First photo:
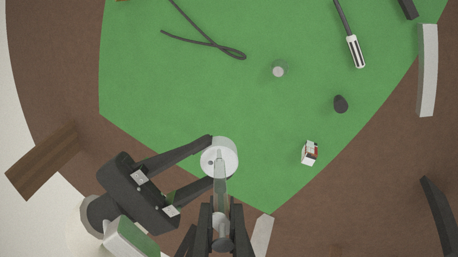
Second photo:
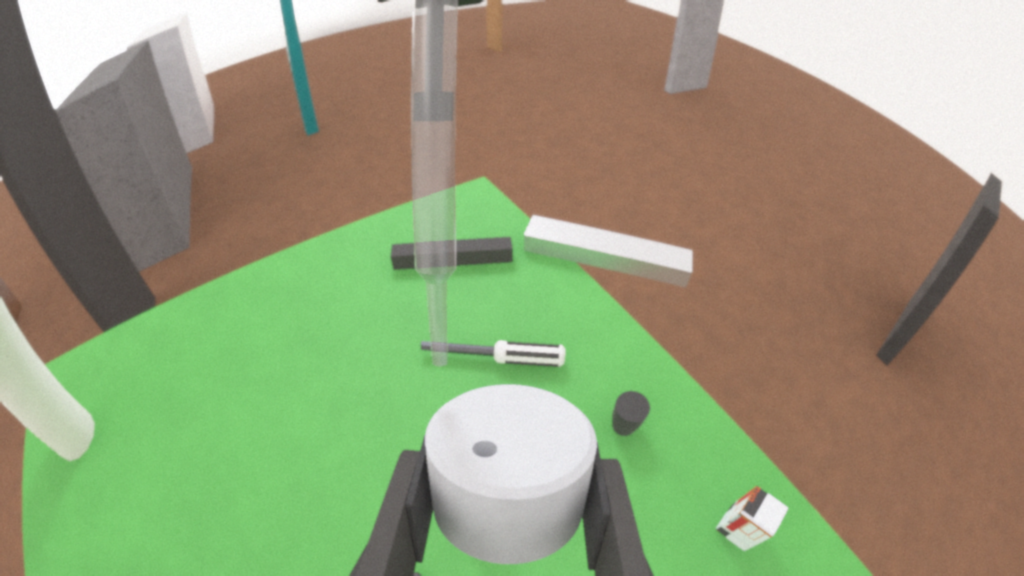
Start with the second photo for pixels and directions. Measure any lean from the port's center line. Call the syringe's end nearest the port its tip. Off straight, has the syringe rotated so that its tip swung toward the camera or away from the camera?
Toward the camera

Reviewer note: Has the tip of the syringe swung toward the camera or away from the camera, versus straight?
The tip has swung 3° toward the camera.

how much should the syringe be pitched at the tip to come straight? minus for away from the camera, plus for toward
-3°

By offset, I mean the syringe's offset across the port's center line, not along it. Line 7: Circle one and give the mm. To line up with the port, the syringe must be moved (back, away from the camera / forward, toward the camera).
Forward, toward the camera, 20 mm

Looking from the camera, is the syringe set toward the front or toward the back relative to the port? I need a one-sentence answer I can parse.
It is set toward the back.

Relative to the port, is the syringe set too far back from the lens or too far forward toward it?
Too far back from the lens, 20 mm.

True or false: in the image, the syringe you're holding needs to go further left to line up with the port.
False

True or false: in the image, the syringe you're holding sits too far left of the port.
True

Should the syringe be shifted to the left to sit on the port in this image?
No
